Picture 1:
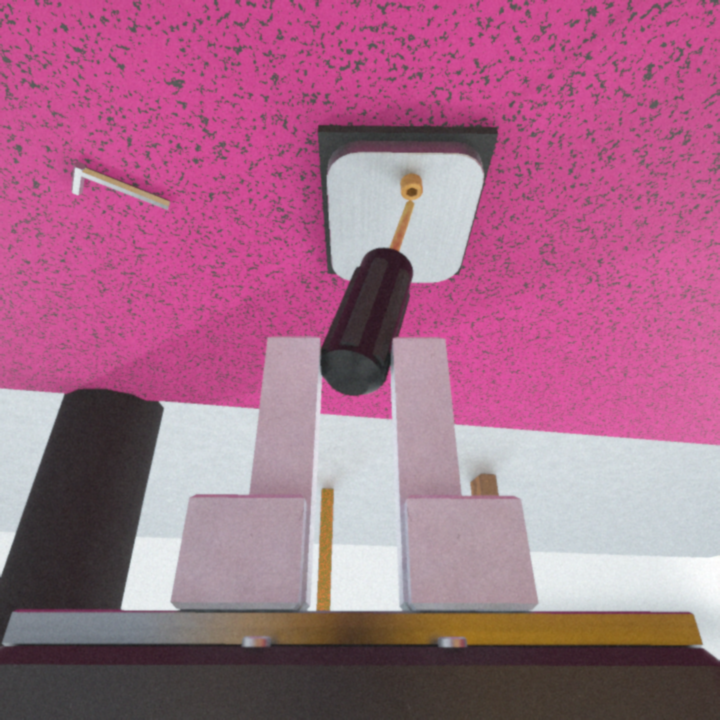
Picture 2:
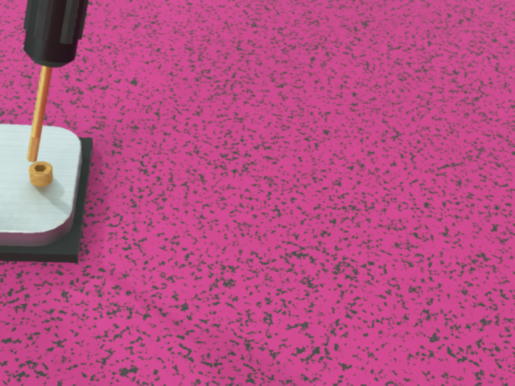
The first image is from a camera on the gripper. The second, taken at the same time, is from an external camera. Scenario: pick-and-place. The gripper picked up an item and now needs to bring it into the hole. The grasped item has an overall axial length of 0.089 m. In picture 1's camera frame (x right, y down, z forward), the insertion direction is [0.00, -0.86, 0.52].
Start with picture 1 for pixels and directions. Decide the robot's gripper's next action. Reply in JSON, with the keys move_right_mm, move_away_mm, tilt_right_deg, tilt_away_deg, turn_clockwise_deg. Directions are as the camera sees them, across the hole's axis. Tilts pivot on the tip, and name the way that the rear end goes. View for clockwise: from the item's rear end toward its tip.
{"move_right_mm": 0.9, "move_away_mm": -2.8, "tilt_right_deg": 13, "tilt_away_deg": 13, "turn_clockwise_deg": 0}
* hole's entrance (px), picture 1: [411, 192]
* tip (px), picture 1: [410, 204]
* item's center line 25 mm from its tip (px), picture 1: [397, 241]
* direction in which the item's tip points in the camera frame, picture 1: [0.25, -0.72, 0.65]
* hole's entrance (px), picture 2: [40, 167]
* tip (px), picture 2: [31, 160]
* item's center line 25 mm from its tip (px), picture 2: [42, 96]
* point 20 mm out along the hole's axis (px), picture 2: [36, 123]
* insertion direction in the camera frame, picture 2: [-0.11, 0.74, 0.67]
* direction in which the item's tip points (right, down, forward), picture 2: [-0.26, 0.86, 0.43]
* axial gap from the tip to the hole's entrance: 3.0 mm
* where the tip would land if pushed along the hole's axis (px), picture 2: [32, 166]
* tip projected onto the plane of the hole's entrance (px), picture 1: [409, 198]
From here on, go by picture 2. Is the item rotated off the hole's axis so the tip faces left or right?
left
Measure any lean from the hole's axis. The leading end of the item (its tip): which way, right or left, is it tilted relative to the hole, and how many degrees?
Left, 13°
